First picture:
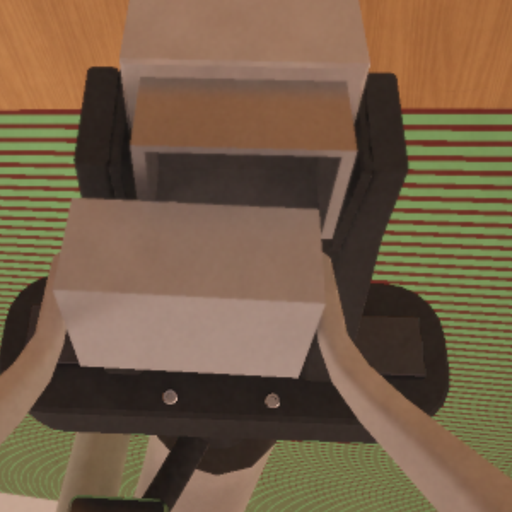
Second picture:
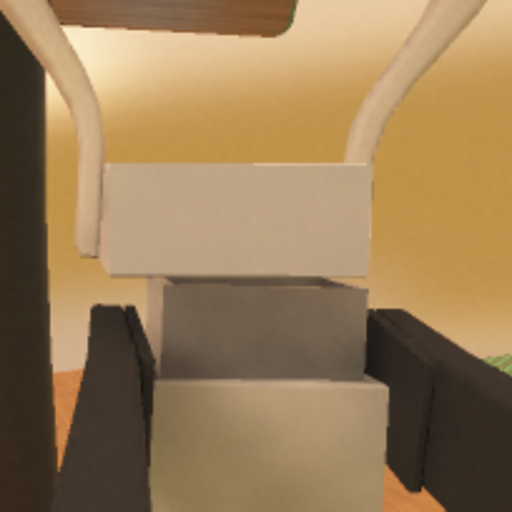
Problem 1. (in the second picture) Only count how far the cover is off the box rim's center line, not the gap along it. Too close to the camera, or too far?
Too close.

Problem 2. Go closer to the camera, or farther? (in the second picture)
Farther.

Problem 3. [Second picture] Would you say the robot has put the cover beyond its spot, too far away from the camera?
No

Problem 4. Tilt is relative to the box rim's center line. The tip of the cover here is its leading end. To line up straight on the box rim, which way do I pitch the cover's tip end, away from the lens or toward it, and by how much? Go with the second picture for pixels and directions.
Toward the lens, 2°

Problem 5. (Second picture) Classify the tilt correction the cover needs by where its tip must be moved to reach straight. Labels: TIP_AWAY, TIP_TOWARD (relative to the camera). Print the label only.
TIP_TOWARD

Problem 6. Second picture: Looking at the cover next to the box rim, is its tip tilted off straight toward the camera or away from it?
Its tip is tilted off away from the camera.

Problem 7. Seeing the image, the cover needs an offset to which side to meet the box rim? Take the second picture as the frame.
The right
